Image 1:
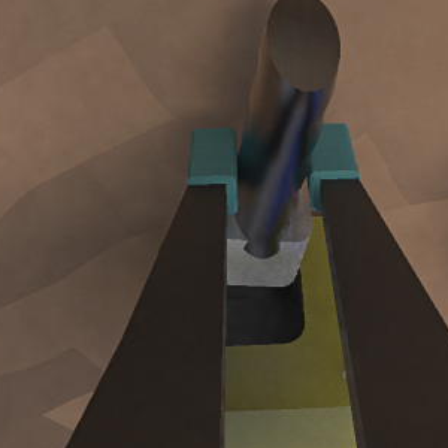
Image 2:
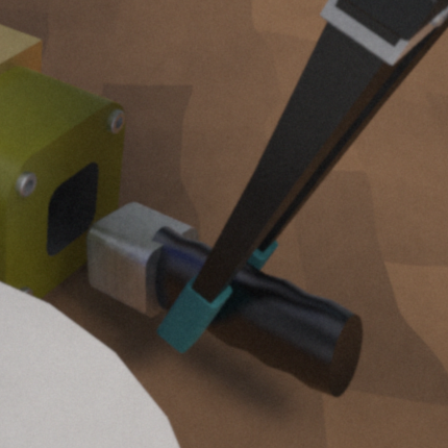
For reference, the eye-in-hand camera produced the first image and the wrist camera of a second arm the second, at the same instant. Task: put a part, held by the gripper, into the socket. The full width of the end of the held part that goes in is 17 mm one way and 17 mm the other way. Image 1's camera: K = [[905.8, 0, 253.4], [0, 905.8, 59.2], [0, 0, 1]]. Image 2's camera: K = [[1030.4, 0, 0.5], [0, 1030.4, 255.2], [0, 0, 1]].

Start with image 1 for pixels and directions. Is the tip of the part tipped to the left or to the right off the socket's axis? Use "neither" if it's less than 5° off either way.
left

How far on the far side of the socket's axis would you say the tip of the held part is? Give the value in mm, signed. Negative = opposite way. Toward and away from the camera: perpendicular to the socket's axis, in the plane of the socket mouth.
4.6

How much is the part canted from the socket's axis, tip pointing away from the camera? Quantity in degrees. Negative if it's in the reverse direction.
7

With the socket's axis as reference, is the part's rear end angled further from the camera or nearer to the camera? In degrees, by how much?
nearer, 7°

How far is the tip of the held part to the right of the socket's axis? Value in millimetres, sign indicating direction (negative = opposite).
-0.2
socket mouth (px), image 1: (253, 300)
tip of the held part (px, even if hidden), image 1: (249, 246)
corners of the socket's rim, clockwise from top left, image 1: (204, 260), (299, 256), (306, 343), (203, 347)
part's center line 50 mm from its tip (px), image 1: (292, 83)
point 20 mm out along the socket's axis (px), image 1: (250, 238)
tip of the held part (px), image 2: (112, 243)
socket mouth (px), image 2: (72, 209)
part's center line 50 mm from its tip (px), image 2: (300, 334)
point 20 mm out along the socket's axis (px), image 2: (146, 243)
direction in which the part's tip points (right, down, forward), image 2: [-0.66, -0.36, 0.66]
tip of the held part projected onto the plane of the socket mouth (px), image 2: (72, 225)
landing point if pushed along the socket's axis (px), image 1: (251, 280)

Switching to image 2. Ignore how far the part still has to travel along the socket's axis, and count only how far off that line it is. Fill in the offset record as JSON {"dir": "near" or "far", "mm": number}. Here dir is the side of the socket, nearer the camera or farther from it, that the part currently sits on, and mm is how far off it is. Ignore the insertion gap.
{"dir": "far", "mm": 3.3}

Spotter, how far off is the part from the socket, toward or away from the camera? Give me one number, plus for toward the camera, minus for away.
-3.3 mm

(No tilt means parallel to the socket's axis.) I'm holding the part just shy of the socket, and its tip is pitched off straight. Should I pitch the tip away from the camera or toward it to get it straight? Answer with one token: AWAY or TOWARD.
TOWARD

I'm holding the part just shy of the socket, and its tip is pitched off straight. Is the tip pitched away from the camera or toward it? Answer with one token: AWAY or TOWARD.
AWAY
